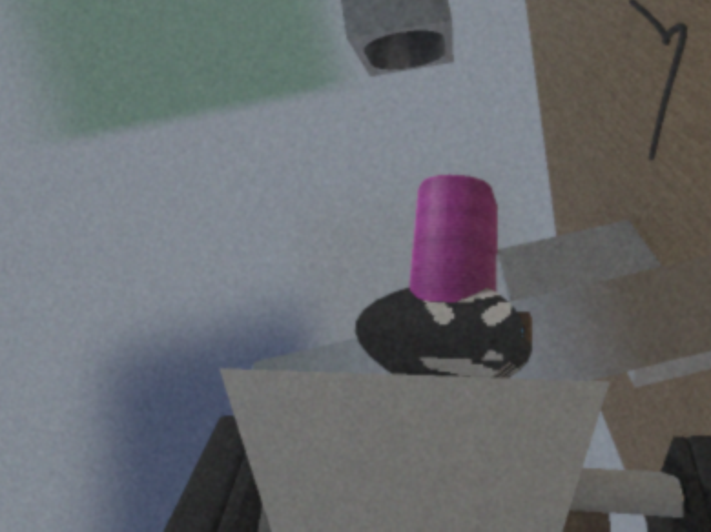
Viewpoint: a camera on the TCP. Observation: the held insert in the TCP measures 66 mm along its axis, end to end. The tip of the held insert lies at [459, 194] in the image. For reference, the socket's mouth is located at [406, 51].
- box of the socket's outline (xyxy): [363, 30, 445, 69]
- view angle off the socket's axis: 73 deg
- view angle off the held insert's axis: 71 deg
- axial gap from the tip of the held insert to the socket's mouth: 25.5 mm
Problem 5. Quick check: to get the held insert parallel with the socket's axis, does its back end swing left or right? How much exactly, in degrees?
right, 13 deg
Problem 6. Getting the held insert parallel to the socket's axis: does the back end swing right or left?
right
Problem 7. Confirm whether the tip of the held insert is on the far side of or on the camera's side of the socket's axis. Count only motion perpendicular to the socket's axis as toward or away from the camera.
far side
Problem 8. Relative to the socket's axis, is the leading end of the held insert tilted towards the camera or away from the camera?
away
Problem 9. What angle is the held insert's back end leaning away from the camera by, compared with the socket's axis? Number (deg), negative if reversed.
-17
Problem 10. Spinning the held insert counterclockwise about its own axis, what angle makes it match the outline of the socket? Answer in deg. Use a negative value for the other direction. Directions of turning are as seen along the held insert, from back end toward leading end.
-8
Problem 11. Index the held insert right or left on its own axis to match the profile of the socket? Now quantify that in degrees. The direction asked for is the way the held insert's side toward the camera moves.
right, 8 deg
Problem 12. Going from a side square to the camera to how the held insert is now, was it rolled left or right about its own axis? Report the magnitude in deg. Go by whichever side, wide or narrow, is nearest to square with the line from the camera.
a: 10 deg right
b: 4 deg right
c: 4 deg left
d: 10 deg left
d
